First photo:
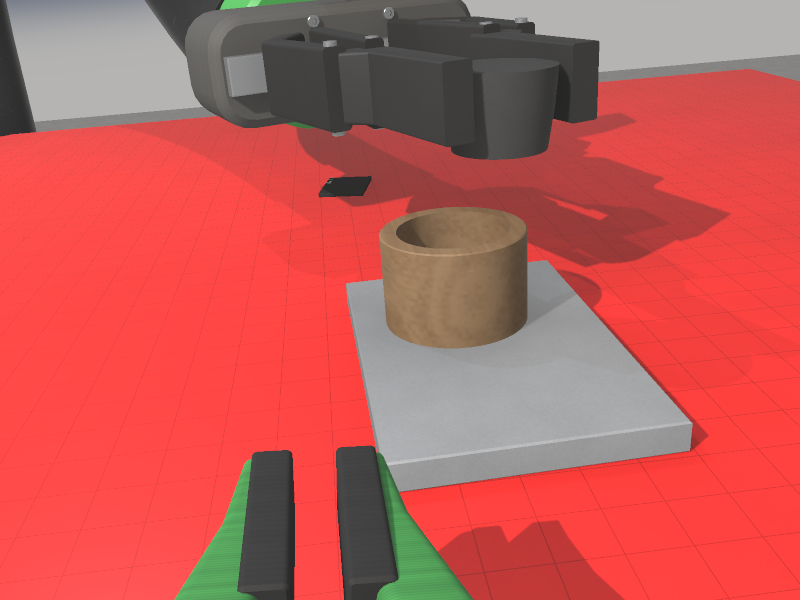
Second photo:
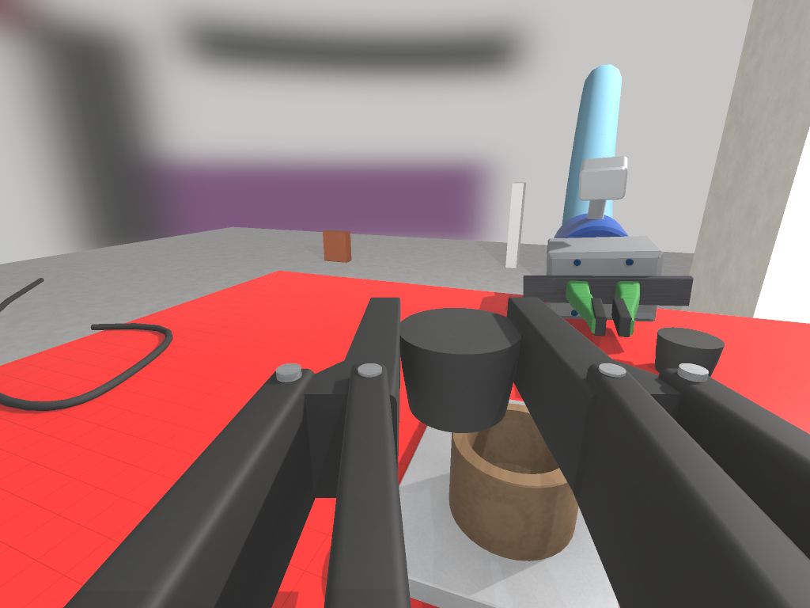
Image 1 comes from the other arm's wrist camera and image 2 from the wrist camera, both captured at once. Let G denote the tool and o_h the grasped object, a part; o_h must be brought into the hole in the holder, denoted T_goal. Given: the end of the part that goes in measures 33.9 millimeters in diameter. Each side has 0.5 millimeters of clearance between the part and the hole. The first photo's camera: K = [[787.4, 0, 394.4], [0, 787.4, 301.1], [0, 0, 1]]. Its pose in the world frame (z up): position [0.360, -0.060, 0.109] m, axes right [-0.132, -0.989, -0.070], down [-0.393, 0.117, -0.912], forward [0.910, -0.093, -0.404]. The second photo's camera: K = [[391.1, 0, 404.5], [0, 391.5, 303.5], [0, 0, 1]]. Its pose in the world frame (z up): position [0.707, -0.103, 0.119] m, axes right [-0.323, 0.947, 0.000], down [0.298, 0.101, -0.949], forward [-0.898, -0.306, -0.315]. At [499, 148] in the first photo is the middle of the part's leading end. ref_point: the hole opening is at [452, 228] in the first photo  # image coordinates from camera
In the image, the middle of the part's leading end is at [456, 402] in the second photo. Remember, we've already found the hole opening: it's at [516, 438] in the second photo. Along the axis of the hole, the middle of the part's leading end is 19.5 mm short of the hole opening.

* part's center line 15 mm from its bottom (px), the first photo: [499, 100]
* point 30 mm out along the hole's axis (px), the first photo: [448, 130]
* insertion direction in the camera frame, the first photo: [0.07, 0.91, 0.40]
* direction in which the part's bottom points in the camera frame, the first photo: [0.05, 0.92, 0.40]
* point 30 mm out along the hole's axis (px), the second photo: [525, 360]
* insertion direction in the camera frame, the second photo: [0.00, 0.95, 0.31]
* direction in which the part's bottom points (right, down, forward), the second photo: [0.02, 0.95, 0.32]
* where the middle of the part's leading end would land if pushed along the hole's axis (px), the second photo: [454, 454]
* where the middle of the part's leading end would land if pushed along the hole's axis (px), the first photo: [500, 207]
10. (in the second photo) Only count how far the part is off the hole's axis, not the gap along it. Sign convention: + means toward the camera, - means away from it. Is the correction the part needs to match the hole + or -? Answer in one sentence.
The correction is -.
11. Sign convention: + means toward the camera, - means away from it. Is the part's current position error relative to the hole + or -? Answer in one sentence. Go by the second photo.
The error is +.
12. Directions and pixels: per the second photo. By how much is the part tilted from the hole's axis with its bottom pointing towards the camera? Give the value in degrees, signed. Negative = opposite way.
0
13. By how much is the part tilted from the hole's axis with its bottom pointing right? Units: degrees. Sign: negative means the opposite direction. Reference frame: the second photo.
1
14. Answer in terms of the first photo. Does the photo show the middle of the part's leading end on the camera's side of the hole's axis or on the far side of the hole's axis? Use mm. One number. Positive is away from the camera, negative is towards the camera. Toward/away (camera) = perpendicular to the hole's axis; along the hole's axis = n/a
19.1
